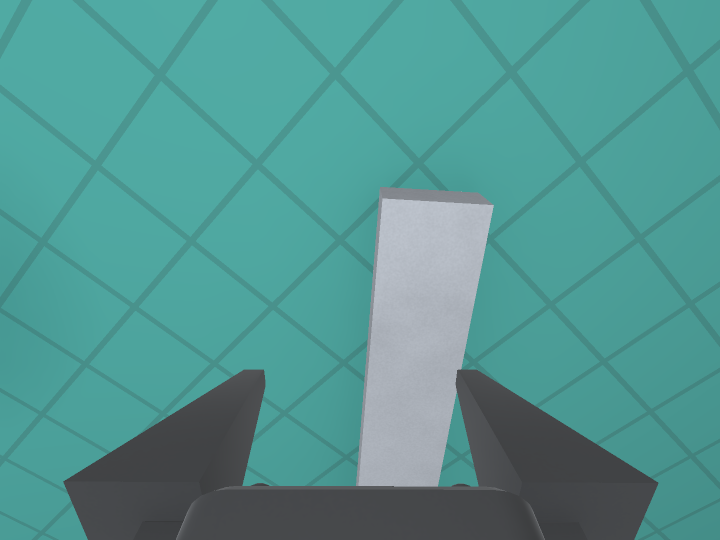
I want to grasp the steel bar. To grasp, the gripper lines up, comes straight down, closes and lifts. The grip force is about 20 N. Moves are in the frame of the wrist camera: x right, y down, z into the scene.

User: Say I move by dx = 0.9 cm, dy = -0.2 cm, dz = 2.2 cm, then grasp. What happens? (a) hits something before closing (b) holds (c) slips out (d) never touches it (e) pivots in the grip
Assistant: b

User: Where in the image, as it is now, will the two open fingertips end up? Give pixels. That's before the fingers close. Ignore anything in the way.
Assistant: [304, 354] and [466, 354]

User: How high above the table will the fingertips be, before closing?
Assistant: 0.8 cm

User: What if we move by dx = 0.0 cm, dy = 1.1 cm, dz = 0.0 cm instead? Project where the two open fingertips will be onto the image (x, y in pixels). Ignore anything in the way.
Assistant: [264, 410] and [455, 411]

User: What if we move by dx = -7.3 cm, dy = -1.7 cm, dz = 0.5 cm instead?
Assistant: [45, 321] and [229, 321]
